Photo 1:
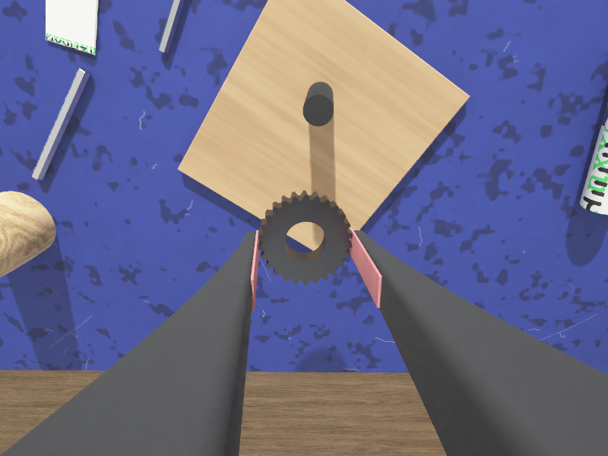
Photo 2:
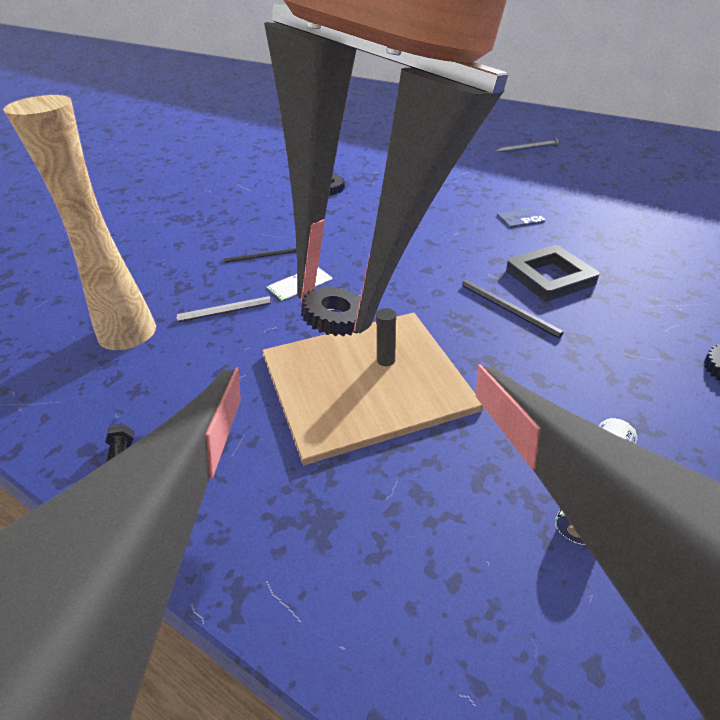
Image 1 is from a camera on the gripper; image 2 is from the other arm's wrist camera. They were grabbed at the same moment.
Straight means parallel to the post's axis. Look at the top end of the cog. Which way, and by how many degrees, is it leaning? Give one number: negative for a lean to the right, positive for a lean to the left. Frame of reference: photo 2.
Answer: -12°

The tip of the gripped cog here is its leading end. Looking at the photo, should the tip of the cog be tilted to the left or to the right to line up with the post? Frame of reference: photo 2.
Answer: To the right.

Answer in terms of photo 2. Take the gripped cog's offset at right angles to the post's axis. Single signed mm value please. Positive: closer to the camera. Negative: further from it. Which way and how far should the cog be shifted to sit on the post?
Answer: -28.8

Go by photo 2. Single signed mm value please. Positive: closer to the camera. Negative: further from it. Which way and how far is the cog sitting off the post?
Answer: 28.8

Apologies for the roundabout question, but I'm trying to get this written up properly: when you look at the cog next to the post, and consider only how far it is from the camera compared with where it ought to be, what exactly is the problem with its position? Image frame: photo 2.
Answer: It's too close to the camera

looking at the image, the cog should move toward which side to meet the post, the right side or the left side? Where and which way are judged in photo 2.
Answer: the right side

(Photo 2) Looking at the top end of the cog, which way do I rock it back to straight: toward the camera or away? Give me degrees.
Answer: Toward the camera, 3°

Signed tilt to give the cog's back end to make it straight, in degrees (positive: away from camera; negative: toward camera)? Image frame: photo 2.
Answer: -3°
